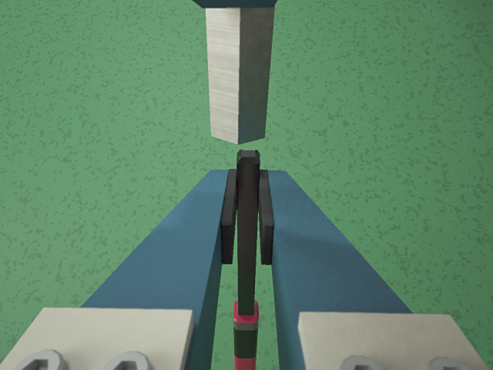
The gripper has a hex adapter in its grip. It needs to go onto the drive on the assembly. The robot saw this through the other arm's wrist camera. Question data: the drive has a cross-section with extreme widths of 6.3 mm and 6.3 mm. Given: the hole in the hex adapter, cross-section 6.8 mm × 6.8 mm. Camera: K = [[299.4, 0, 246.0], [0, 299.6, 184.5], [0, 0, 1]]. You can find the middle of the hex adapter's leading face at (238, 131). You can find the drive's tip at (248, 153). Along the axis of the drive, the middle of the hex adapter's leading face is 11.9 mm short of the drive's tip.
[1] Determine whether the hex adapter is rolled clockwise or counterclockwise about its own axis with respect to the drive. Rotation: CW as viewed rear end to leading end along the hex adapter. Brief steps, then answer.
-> Across its leading end, its midline runs from (215, 124) to (263, 138)
Matched to the drive, that would run from (210, 130) to (266, 132)
So it's rolled about 29° clockwise
Final answer: clockwise
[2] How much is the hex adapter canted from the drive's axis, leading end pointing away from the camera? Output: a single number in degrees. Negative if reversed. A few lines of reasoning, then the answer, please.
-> If it were straight, the hex adapter would be seen about 65° from end-on
It's seen about 63° from end-on
Its rear end leans 65 - 63 = 2° closer to the camera, so its leading end points farther from the camera
Final answer: 2
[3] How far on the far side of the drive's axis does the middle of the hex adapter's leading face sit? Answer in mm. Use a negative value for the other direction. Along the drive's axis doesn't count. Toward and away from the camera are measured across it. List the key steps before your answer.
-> Leading end at (238, 131), drive at (248, 153)
Gap along the axis ≈ 11.9 mm
Pushed straight on, it lands at (238, 177)
Its miss has a component of 23.9 px closer to the camera
Scale that way ≈ 2.04 px/mm
Offset = 23.9 / 2.04 = 11.7 mm
Final answer: -11.7
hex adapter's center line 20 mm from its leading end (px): (240, 27)
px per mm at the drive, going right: 3.7
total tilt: 2°
